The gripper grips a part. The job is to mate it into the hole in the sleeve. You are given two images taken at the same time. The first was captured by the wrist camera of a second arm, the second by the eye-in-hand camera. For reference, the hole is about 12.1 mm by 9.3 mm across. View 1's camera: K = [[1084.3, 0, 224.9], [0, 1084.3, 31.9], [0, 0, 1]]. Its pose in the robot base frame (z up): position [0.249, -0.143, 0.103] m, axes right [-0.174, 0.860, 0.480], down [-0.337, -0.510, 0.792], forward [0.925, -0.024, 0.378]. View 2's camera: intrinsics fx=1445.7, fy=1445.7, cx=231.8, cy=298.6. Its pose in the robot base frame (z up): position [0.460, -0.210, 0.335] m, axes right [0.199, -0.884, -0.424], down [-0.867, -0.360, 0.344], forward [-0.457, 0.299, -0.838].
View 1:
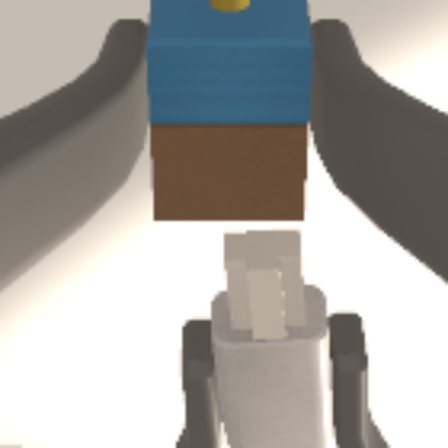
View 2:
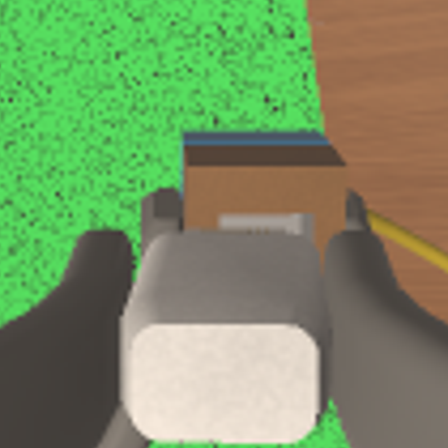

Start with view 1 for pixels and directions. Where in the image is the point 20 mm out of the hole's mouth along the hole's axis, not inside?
(229, 275)
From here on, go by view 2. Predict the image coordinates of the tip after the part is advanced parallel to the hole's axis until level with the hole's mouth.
(227, 226)
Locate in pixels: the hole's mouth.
(266, 241)
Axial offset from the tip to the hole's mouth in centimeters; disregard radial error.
1.56 cm
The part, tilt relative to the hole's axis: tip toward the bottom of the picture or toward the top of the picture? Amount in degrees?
1 deg down
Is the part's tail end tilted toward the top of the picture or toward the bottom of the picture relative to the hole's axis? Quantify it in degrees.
1 deg up
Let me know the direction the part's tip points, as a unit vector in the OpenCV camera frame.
[0.02, -0.25, 0.97]
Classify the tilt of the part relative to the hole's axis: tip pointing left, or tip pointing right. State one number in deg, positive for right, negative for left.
5
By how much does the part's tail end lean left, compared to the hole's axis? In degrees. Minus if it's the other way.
5
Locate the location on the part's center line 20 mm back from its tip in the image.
(231, 300)
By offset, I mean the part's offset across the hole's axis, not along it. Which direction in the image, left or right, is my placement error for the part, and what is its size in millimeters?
Left, 5.0 mm
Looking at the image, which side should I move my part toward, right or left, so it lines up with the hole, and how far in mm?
Right, 5.0 mm
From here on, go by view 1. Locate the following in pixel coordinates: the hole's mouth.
(229, 173)
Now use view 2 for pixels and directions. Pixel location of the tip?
(235, 256)
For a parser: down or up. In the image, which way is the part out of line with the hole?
up
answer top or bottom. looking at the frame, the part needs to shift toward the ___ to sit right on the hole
bottom
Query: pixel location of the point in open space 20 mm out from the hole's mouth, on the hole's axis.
(281, 282)
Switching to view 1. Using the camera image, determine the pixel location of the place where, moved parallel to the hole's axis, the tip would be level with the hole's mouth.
(264, 164)
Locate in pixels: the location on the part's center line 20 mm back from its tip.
(270, 334)
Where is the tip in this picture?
(262, 244)
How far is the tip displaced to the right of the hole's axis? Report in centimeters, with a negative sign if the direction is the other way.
0.49
